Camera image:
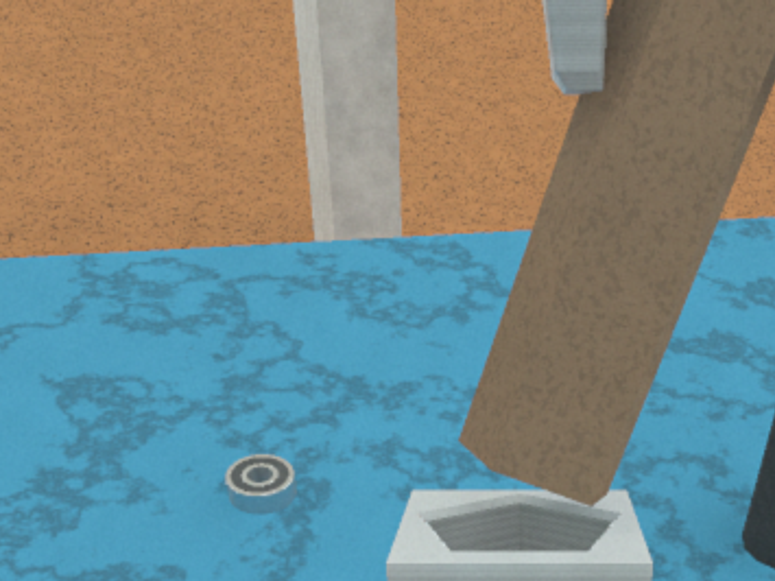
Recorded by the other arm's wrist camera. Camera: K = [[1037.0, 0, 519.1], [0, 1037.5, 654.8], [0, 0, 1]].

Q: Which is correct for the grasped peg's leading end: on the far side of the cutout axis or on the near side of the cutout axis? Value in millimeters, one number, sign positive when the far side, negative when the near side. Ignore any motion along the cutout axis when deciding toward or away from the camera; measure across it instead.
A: 3.3
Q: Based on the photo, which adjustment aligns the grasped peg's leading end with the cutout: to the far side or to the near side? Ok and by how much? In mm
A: near side, 3.3 mm
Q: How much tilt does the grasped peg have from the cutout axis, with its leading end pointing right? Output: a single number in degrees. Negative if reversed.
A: -21
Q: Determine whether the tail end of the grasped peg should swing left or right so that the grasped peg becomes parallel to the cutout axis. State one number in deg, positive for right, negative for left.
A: -21
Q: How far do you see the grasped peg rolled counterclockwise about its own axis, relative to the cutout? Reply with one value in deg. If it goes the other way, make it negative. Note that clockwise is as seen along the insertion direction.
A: 3
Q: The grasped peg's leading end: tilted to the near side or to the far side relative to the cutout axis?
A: near side
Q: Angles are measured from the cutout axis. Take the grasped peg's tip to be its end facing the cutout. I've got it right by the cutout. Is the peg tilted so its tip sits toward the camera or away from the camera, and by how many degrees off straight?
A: Tip toward the camera, 4°
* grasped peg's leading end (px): (535, 473)
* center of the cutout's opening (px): (519, 522)
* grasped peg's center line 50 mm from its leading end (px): (691, 63)
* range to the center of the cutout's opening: 13.5 cm
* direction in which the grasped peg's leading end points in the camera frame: [-0.35, 0.88, 0.32]
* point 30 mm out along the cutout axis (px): (519, 275)
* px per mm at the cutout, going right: 7.7
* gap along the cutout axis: 5.7 mm
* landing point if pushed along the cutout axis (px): (535, 515)
